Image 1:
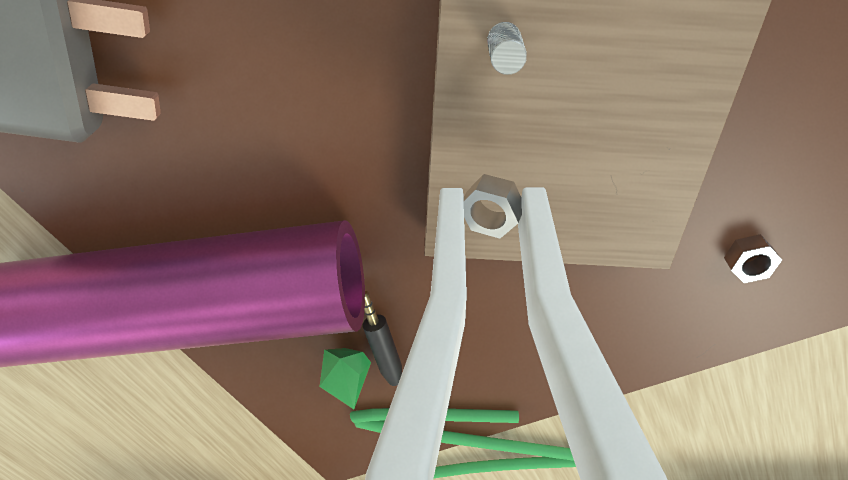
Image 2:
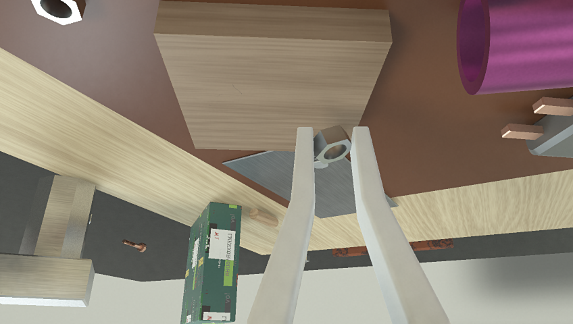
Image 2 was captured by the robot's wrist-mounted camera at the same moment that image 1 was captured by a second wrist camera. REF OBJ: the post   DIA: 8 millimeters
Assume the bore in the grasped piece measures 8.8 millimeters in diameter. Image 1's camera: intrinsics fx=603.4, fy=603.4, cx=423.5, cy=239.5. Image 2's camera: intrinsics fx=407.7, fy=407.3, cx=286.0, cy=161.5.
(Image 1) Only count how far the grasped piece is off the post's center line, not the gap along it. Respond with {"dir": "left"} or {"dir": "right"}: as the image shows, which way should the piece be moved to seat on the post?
{"dir": "right"}

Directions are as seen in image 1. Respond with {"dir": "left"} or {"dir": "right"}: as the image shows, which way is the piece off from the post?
{"dir": "left"}

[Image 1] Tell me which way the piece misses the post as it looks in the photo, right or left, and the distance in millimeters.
Left, 8 millimeters

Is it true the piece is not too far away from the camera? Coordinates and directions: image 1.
No

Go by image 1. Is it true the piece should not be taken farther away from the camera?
Yes

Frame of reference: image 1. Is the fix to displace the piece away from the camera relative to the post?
No

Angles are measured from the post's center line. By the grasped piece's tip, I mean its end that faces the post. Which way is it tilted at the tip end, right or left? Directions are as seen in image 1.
right

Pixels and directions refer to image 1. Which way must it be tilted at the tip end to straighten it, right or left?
left
